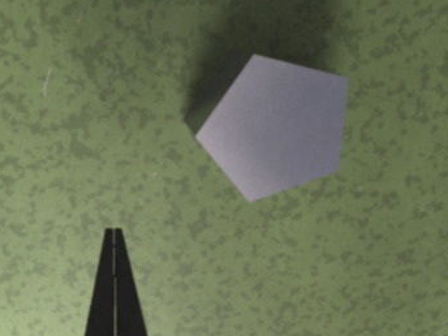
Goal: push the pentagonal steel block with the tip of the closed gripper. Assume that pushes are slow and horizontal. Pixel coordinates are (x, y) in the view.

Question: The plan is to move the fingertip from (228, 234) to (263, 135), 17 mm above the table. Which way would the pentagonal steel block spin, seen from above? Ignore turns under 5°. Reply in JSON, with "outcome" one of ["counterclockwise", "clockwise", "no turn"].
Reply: {"outcome": "no turn"}

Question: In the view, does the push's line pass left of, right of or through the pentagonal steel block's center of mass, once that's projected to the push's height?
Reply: Through it

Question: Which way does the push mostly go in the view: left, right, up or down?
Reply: up
